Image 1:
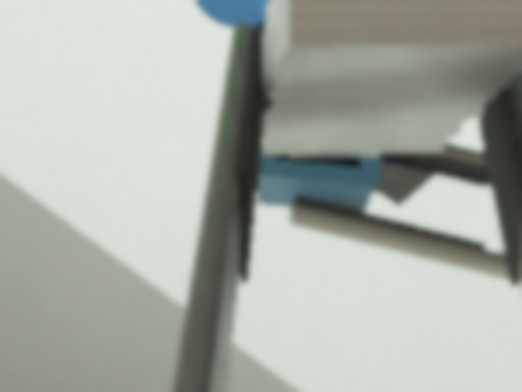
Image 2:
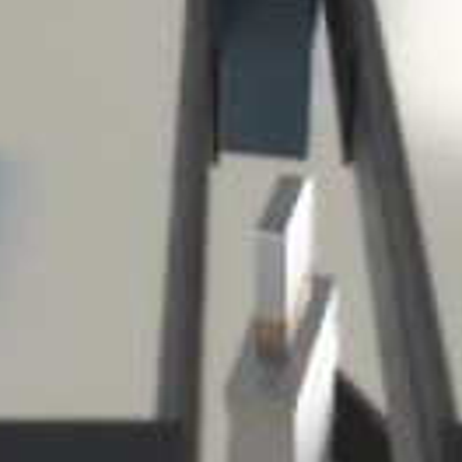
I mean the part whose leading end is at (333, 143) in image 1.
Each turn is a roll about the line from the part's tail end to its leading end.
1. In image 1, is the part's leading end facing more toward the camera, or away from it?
away
